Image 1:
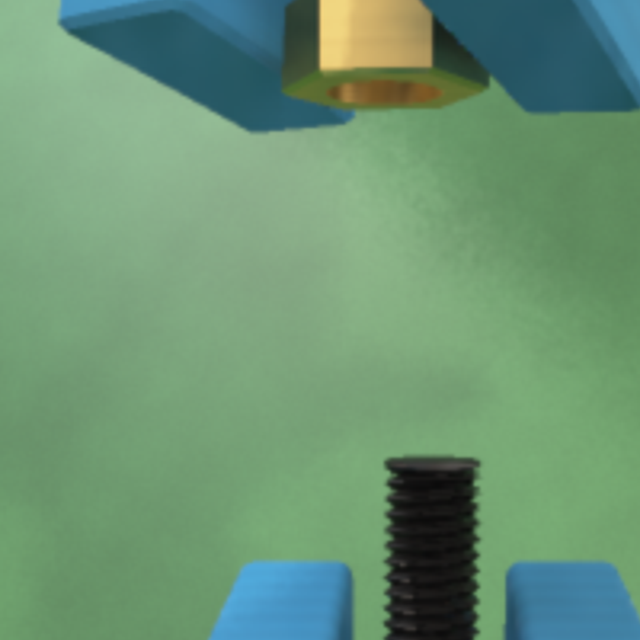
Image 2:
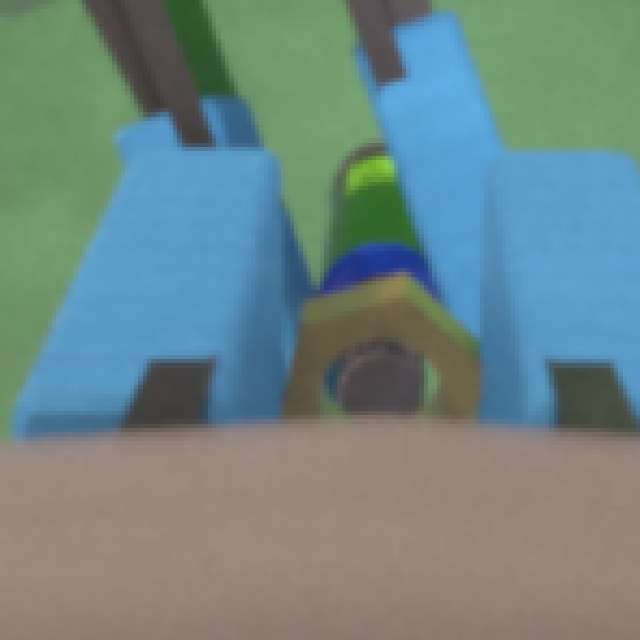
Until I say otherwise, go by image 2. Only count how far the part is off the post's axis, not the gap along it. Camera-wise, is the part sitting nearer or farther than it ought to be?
nearer
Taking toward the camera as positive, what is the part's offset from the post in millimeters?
8.1 mm
